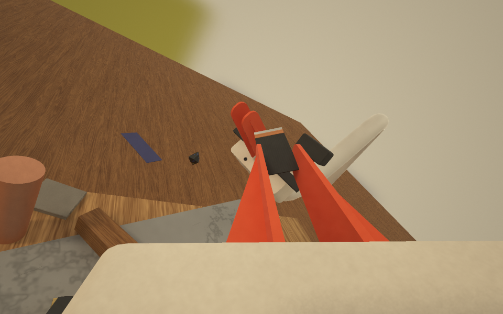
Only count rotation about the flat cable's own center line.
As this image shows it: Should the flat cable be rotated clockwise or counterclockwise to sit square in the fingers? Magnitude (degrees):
Clockwise, 12°
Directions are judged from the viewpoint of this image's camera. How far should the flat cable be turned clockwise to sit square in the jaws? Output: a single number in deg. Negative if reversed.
12
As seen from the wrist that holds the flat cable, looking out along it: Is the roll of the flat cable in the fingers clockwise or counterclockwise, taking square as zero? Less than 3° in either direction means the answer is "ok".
Counterclockwise
